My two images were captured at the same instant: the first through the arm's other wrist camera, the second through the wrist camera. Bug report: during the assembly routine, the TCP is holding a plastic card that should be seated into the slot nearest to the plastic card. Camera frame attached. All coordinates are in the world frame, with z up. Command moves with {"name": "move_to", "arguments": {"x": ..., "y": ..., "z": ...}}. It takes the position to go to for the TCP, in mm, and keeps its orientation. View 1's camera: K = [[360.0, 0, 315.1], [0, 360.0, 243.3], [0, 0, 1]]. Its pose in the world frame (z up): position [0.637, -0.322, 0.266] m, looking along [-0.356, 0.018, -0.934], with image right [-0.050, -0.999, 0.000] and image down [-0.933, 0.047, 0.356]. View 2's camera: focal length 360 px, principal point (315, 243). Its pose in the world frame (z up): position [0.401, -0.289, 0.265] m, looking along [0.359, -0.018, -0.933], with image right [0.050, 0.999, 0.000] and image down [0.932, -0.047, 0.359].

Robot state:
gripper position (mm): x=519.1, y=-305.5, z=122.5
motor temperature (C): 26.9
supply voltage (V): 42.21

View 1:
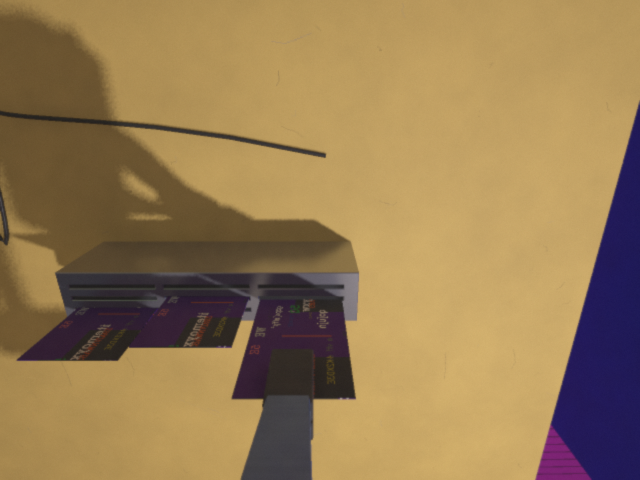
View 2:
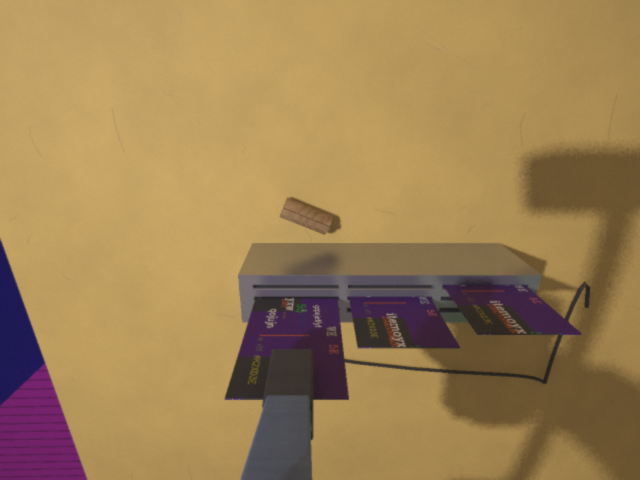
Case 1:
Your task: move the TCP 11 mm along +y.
{"name": "move_to", "arguments": {"x": 519.1, "y": -294.5, "z": 122.5}}

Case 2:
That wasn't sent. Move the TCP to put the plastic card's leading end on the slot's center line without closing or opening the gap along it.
{"name": "move_to", "arguments": {"x": 519.6, "y": -305.6, "z": 122.5}}
